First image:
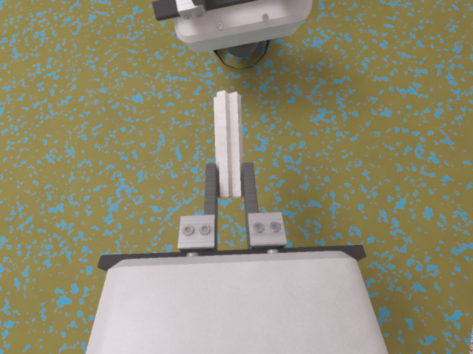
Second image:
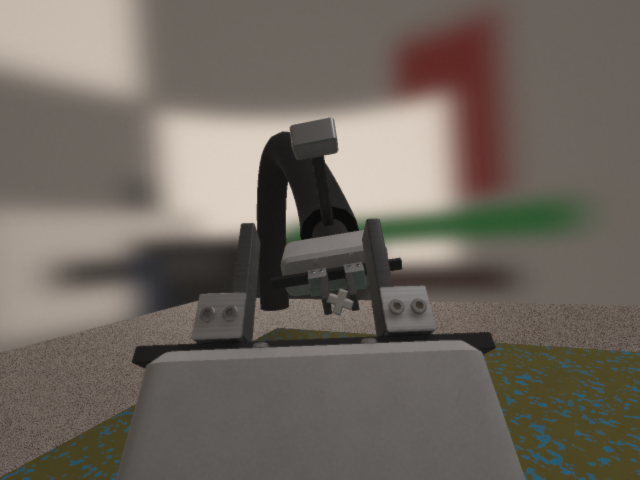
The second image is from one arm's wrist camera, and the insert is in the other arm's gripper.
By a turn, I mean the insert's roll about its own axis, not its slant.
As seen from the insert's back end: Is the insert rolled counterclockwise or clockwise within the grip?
Counterclockwise

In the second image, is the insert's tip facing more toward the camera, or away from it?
Toward
